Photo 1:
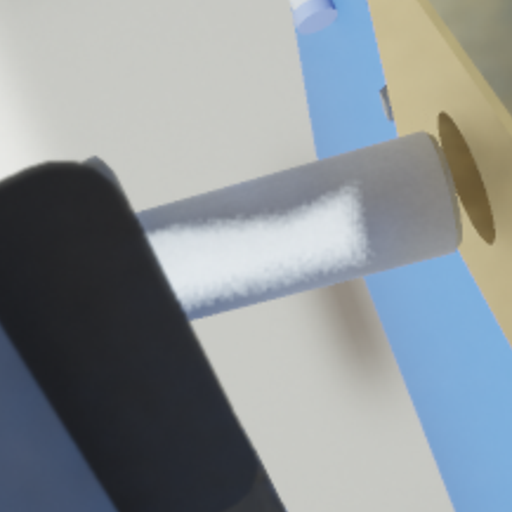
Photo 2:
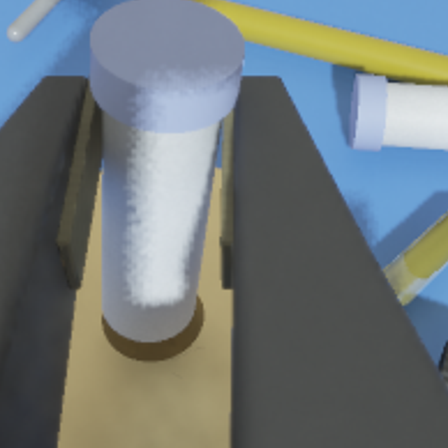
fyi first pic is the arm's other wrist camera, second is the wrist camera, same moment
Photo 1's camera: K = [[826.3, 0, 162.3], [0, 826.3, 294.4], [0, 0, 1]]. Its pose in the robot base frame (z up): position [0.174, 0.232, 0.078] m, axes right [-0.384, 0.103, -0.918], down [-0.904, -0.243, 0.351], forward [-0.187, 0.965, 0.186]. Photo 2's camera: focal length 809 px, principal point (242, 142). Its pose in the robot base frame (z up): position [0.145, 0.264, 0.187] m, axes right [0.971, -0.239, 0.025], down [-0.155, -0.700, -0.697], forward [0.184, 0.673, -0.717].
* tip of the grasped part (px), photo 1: (444, 190)
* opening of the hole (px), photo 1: (465, 178)
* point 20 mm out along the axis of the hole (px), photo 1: (322, 233)
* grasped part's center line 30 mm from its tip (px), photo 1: (229, 248)
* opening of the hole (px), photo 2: (153, 315)
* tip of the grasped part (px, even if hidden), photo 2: (148, 304)
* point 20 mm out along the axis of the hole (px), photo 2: (146, 251)
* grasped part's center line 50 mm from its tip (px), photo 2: (163, 101)
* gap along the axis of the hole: 2.9 mm
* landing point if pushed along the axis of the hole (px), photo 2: (149, 313)
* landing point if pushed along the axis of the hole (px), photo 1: (465, 182)

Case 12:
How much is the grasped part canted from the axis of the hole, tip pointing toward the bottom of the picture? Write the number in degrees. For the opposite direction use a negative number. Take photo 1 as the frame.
+6

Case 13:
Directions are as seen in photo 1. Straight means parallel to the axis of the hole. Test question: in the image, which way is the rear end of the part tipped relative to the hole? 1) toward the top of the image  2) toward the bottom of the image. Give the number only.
1

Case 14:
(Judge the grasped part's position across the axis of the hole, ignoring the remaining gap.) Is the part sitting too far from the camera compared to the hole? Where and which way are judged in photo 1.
Yes
